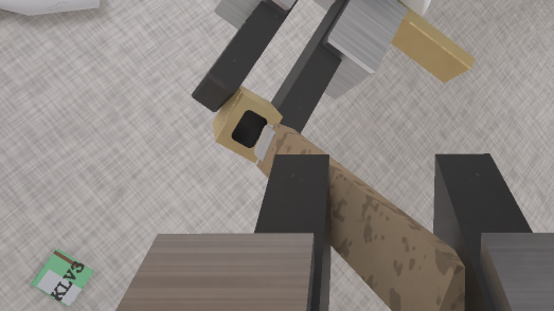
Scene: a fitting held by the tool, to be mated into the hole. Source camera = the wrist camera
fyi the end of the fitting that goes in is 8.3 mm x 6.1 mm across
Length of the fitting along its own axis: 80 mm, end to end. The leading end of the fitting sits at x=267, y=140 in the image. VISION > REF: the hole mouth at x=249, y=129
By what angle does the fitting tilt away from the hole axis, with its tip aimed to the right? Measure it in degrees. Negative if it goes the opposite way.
-12
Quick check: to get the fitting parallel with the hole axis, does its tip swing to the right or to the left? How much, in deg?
Right, 12°
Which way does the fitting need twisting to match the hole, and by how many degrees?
Clockwise, 8°
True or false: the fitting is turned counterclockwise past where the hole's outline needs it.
True
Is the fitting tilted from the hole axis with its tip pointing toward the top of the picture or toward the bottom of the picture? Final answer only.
Up
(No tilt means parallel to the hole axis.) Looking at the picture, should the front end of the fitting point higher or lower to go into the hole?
lower
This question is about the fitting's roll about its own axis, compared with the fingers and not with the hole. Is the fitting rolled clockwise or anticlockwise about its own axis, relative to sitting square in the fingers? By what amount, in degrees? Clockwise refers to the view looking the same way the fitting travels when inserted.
Clockwise, 26°
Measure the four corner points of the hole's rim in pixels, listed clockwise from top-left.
x=247, y=108, x=269, y=120, x=251, y=150, x=229, y=137
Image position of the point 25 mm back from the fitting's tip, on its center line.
x=304, y=173
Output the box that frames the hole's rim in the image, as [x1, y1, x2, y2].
[229, 108, 269, 150]
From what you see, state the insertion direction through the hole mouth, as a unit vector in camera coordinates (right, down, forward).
[-0.23, -0.02, 0.97]
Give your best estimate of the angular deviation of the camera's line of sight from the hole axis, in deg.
12°
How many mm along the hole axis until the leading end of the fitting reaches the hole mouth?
Unclear when looking along the axis: probably 11 to 29 mm. A look from the side would help.
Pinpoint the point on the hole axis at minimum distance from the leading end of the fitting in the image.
x=254, y=140
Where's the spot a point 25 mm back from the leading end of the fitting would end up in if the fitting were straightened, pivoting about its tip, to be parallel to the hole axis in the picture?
x=281, y=163
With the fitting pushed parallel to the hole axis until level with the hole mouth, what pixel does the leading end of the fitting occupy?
x=261, y=129
